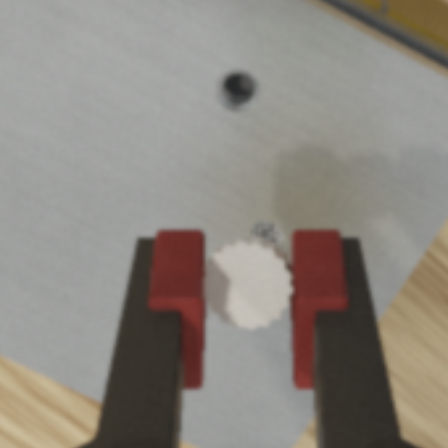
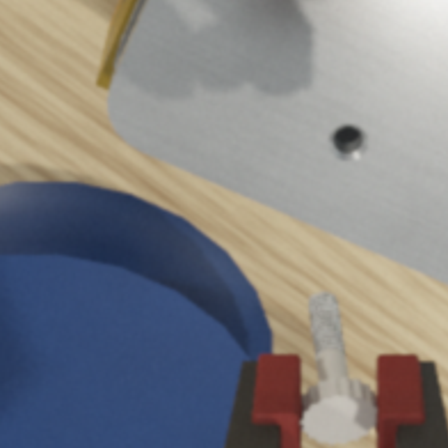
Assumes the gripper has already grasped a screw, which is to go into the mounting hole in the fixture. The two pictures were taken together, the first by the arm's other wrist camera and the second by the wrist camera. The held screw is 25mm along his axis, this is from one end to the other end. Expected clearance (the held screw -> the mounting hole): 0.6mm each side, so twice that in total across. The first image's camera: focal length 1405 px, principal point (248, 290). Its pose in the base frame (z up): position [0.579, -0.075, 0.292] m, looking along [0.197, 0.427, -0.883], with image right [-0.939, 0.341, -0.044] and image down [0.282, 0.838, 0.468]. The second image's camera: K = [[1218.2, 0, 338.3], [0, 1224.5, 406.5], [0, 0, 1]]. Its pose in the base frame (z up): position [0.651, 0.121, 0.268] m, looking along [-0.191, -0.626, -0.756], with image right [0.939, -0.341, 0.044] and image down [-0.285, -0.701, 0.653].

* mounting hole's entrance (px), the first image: (237, 91)
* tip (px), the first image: (266, 236)
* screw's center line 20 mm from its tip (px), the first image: (251, 275)
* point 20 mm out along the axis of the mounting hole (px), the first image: (231, 131)
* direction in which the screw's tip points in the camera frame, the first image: [0.12, -0.30, 0.95]
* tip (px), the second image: (322, 301)
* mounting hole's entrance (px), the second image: (348, 142)
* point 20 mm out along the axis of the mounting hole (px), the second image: (353, 194)
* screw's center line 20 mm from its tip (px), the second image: (336, 395)
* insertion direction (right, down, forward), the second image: [-0.04, -0.65, 0.76]
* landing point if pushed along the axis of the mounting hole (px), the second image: (312, 134)
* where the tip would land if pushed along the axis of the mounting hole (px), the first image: (276, 102)

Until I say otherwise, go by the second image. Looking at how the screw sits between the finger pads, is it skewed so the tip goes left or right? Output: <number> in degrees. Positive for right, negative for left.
-7

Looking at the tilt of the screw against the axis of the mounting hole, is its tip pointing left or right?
left

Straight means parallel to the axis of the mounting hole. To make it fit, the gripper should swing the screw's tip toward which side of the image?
Right

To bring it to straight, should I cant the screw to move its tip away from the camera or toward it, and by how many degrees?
Tip away from the camera, 11°

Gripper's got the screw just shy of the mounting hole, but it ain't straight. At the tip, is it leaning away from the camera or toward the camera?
Toward

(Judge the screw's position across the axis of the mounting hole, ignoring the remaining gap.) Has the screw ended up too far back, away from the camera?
No

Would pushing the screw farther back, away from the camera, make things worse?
No
